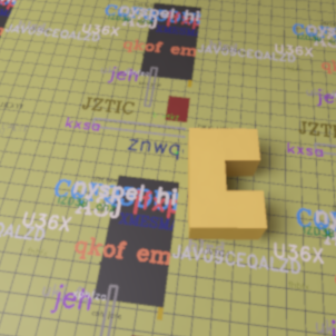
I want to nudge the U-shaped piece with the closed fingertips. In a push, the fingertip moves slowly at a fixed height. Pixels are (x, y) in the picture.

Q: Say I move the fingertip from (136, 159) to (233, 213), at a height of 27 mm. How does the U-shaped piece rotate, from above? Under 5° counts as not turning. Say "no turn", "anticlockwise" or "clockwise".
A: anticlockwise
